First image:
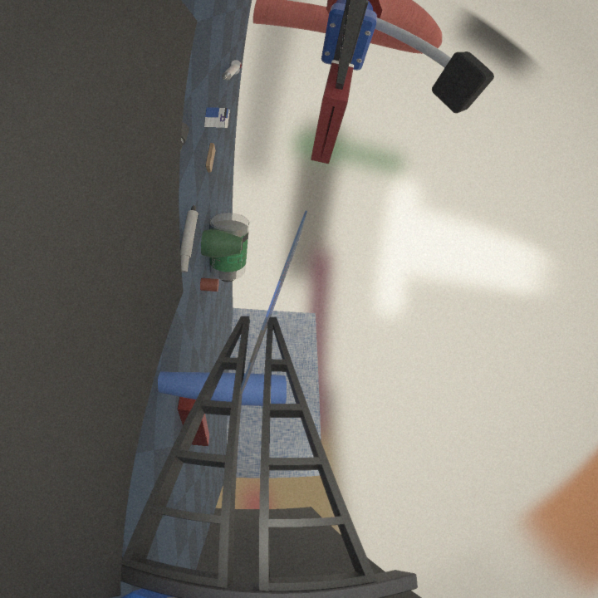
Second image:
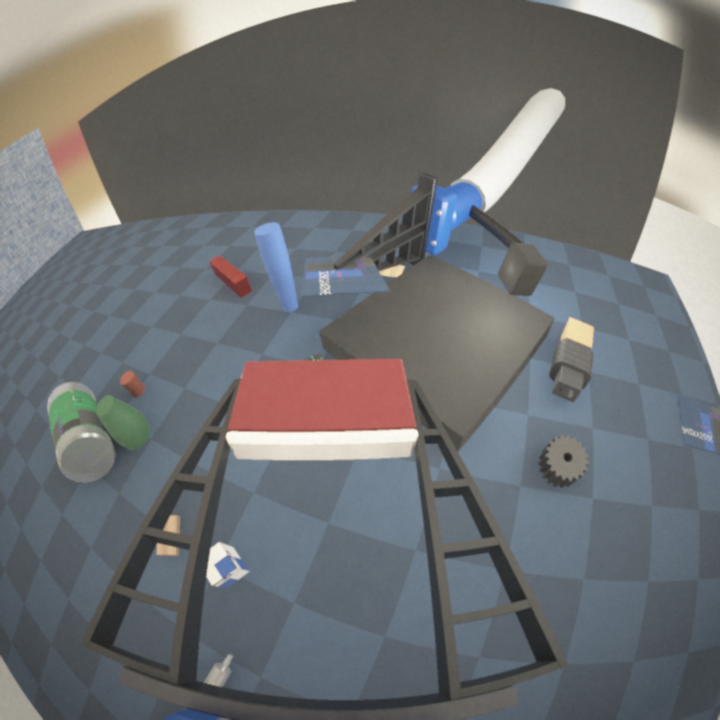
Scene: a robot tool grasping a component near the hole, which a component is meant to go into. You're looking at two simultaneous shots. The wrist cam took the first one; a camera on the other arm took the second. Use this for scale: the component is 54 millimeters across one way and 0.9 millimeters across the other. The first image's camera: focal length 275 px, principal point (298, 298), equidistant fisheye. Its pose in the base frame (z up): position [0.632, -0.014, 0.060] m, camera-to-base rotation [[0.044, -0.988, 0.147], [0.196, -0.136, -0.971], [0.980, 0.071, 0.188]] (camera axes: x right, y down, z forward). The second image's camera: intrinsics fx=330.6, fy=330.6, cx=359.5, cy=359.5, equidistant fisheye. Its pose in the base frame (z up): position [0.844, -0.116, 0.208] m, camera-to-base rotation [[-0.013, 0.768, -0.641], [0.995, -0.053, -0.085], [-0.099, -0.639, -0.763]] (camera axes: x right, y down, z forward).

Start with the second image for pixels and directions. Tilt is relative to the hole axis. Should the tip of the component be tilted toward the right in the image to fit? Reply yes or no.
no
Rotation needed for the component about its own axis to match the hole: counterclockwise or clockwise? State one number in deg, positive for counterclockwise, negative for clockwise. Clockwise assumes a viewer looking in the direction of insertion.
1
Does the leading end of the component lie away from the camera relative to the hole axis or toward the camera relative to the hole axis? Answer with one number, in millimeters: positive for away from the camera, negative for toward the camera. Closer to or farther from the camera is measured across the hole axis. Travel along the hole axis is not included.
2.7
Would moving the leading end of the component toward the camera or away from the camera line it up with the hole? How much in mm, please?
Toward, 2.7 mm
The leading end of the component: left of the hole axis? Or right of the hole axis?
Right
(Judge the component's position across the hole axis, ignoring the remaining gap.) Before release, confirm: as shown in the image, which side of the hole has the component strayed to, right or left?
Right
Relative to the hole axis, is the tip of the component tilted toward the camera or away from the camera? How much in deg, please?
Toward, 9 degrees
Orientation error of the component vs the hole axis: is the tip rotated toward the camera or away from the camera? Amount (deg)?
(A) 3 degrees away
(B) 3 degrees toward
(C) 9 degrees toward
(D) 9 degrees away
C
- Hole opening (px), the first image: (326, 134)
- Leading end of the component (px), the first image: (301, 228)
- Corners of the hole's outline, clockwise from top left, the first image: (332, 107), (334, 107), (321, 157), (320, 156)
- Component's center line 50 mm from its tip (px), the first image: (266, 323)
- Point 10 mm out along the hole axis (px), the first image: (324, 146)
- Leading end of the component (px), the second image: (346, 293)
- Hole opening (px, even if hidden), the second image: (323, 372)
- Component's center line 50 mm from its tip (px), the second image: (340, 269)
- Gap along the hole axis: 71.3 mm
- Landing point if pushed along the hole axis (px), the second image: (349, 376)
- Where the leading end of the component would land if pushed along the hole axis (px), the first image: (324, 122)
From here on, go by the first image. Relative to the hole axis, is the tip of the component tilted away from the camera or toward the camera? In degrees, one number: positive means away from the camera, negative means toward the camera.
-4
